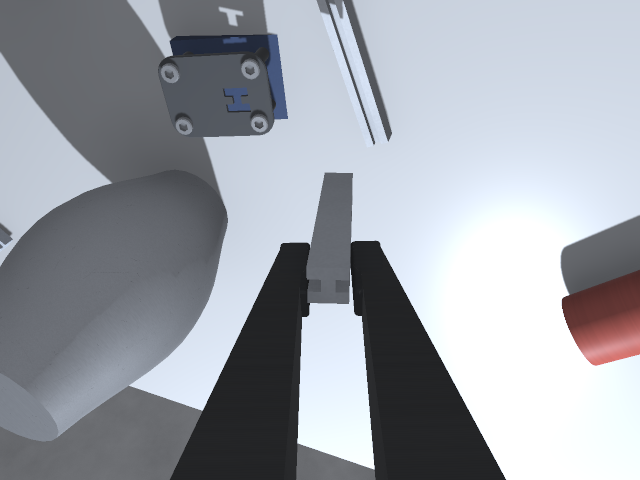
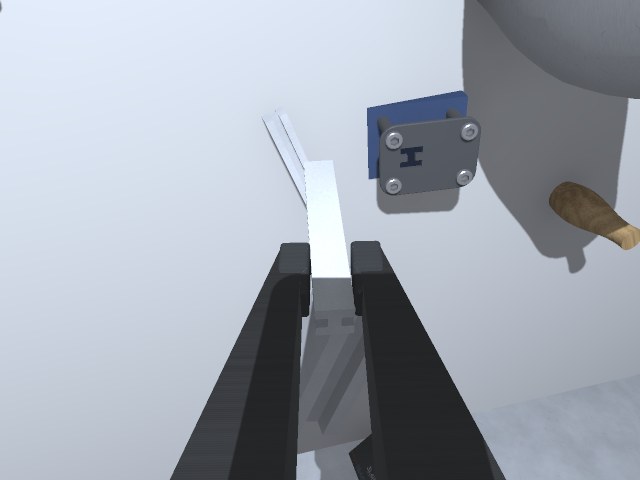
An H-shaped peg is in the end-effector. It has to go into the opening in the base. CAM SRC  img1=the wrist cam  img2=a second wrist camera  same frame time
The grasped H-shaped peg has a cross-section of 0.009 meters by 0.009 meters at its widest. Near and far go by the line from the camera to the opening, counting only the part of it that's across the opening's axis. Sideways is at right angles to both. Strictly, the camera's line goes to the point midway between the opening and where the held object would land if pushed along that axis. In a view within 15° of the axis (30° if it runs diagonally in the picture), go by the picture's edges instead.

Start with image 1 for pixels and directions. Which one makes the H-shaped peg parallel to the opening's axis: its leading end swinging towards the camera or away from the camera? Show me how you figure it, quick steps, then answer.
If it were straight, the H-shaped peg would be seen about 29° from end-on
It's seen about 21° from end-on
Its rear end leans 29 - 21 = 8° towards the camera, so its leading end points away from the camera
Final answer: Towards
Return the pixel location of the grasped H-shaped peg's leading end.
(338, 186)
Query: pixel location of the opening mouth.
(236, 100)
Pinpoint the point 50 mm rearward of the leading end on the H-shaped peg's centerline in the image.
(330, 263)
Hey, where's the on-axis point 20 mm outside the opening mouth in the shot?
(222, 120)
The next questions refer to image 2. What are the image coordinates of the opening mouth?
(411, 158)
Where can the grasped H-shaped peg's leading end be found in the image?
(318, 172)
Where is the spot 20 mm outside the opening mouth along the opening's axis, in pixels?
(425, 180)
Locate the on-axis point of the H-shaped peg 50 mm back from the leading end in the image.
(331, 291)
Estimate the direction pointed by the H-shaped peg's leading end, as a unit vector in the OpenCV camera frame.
[-0.07, -0.68, 0.73]
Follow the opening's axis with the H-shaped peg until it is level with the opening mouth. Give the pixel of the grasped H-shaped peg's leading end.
(308, 129)
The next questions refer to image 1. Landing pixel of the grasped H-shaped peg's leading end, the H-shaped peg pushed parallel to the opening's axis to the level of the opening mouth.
(346, 138)
